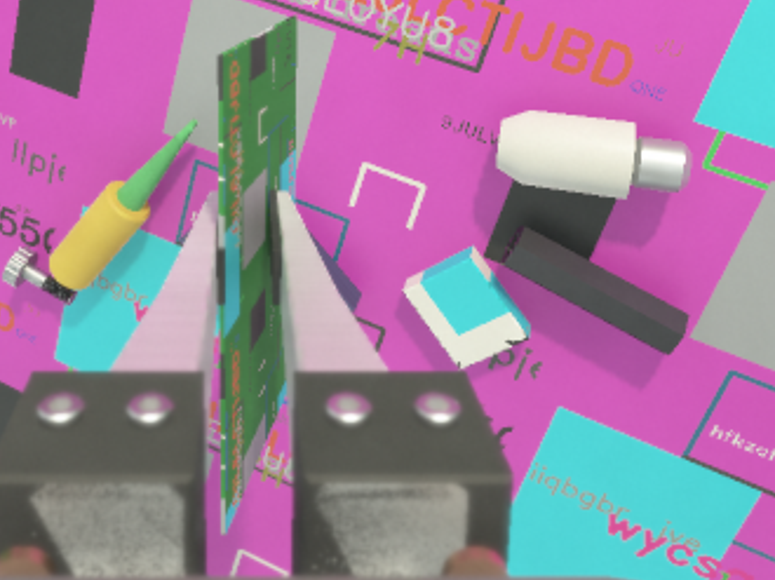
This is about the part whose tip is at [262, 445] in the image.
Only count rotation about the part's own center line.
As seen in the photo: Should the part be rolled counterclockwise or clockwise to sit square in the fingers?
Counterclockwise

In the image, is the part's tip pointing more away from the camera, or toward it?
Away

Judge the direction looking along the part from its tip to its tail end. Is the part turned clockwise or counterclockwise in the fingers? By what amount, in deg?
16° counterclockwise
